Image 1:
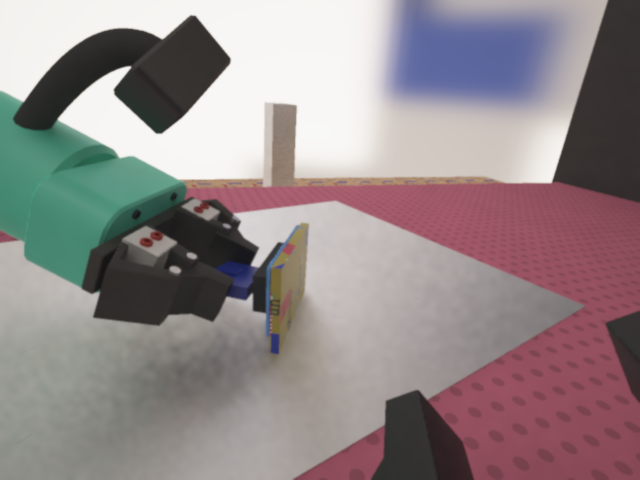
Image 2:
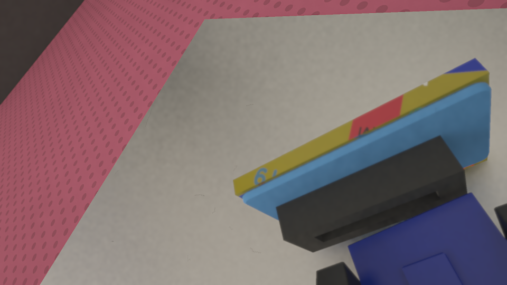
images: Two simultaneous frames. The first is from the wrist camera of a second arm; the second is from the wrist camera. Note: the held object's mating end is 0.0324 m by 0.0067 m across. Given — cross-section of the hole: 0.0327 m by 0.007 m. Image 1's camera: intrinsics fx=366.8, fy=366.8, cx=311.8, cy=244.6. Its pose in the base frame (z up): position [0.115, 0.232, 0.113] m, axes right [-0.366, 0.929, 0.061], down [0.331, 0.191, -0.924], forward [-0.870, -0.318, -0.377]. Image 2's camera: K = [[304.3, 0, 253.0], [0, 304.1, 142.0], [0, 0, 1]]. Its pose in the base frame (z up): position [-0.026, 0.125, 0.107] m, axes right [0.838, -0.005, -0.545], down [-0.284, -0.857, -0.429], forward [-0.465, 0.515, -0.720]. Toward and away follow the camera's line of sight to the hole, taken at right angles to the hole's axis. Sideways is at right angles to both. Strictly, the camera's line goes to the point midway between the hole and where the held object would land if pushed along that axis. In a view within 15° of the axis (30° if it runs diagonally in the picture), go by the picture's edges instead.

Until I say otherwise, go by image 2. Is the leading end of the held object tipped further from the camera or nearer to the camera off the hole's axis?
Further

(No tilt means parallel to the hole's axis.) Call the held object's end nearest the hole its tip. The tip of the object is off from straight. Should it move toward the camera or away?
toward

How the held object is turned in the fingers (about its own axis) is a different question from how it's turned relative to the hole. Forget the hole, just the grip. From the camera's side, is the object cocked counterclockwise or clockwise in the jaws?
counterclockwise

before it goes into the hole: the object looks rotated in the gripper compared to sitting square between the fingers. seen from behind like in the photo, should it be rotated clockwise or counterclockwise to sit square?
clockwise

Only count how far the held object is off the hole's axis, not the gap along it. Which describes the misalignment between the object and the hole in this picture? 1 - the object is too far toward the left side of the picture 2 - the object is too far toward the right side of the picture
2

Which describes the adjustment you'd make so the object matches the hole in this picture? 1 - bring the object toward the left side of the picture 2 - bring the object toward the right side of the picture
1

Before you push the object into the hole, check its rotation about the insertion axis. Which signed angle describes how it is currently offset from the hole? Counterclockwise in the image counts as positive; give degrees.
+8°

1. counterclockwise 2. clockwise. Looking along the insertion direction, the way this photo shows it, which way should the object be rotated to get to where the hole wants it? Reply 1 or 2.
2

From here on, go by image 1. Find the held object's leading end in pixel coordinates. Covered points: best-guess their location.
[256, 283]

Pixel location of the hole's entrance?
[266, 273]

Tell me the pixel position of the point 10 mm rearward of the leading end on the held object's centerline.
[238, 279]

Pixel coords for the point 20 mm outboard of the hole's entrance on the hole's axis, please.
[231, 268]

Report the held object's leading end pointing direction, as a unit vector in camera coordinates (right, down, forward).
[0.98, 0.18, -0.10]

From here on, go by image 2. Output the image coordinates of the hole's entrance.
[374, 219]

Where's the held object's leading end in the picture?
[408, 224]

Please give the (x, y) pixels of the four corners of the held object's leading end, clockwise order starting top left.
[347, 245], [471, 191], [477, 200], [358, 250]

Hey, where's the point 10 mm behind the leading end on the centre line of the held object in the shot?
[428, 263]

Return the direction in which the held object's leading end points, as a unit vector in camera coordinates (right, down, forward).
[-0.15, -0.75, 0.65]

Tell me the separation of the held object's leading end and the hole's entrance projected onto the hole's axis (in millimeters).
3.2 mm

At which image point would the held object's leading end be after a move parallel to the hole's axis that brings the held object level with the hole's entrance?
[402, 212]

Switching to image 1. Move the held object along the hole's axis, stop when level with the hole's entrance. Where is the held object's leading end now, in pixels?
[262, 284]
